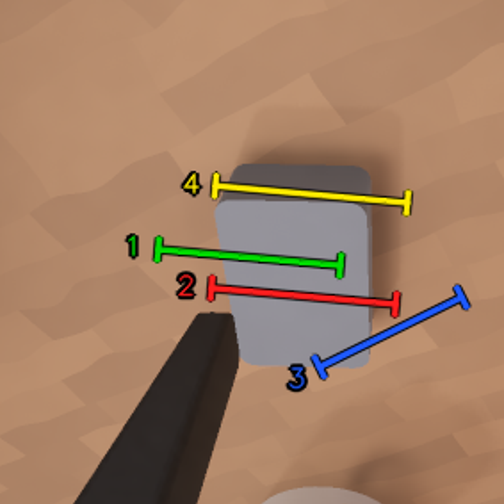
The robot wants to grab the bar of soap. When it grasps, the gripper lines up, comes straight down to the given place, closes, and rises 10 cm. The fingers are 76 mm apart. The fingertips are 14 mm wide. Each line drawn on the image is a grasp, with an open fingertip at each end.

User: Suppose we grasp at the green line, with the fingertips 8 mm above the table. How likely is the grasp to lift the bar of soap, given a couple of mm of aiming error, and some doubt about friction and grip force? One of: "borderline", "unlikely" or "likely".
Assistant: unlikely
